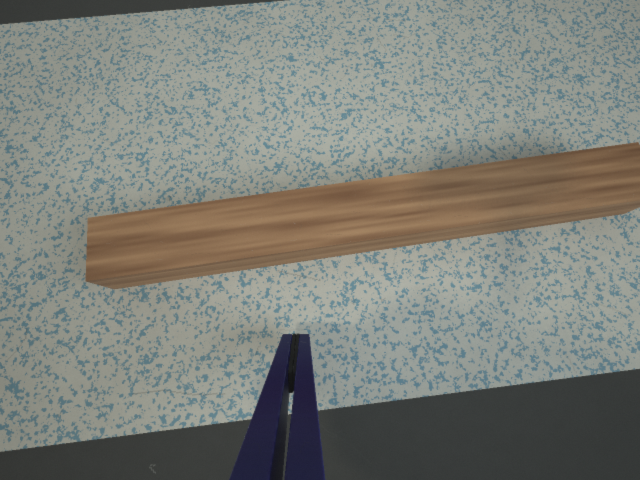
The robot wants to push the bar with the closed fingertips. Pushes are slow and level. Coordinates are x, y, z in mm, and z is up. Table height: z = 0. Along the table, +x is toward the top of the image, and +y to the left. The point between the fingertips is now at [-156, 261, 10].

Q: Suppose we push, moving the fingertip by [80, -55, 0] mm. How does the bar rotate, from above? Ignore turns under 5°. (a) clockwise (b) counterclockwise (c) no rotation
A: c

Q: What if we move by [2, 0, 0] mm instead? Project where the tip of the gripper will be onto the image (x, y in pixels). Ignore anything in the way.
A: [296, 338]

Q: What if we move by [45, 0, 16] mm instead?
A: [296, 241]

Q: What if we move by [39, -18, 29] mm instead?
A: [335, 246]

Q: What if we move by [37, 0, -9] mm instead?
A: [298, 268]
